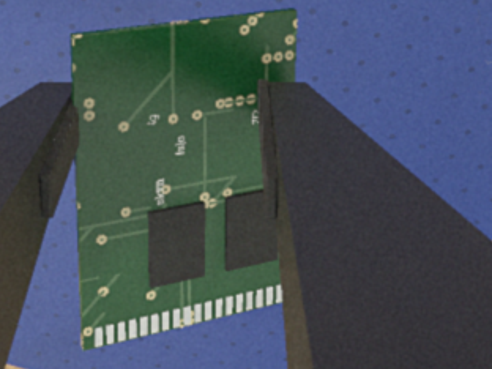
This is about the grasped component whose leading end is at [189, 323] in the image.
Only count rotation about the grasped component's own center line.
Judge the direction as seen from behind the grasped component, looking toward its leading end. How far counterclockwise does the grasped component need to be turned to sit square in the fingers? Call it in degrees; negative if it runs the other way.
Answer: -22
